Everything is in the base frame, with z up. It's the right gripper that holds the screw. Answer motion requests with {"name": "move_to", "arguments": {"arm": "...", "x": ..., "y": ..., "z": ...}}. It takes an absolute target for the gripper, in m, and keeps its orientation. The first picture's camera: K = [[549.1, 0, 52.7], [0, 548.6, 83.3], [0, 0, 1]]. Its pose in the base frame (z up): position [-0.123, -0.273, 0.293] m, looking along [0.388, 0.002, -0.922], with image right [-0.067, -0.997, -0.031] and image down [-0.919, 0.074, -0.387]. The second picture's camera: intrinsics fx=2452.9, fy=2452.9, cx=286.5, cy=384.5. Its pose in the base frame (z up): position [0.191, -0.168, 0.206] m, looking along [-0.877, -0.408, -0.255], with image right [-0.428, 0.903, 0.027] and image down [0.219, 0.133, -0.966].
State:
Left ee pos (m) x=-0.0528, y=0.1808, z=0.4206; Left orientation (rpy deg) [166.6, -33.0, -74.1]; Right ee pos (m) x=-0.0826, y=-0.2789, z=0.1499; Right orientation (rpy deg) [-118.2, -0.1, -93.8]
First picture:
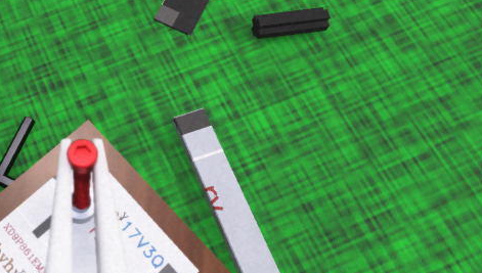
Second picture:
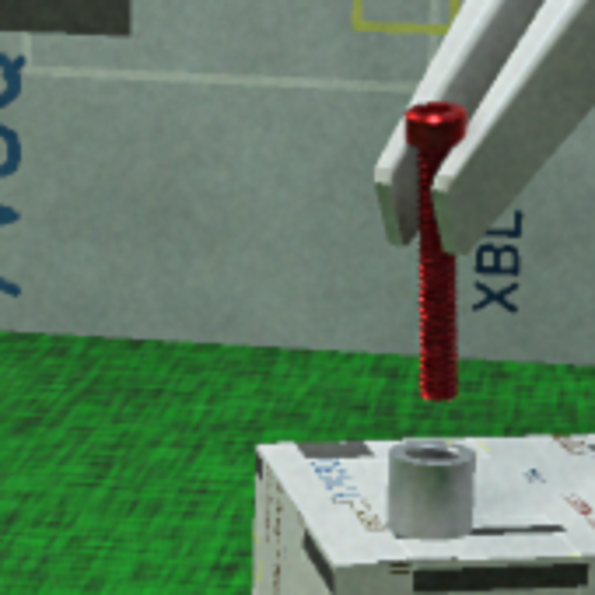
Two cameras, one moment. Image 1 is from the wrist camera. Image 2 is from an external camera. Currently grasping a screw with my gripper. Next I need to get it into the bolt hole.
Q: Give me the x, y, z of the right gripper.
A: x=-0.0826, y=-0.2789, z=0.1499
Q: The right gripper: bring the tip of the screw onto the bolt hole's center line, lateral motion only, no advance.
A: {"name": "move_to", "arguments": {"arm": "right", "x": -0.0808, "y": -0.2788, "z": 0.1499}}
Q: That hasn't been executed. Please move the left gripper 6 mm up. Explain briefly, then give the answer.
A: Now at x=-0.0528, y=0.1808, z=0.4206
Move by x=0.0000, y=0.0000, z=0.0060
x: -0.0528 + 0.0000 = -0.0528
y: 0.1808 + 0.0000 = 0.1808
z: 0.4206 + 0.0060 = 0.4266
Answer: {"name": "move_to", "arguments": {"arm": "left", "x": -0.0528, "y": 0.1808, "z": 0.4266}}
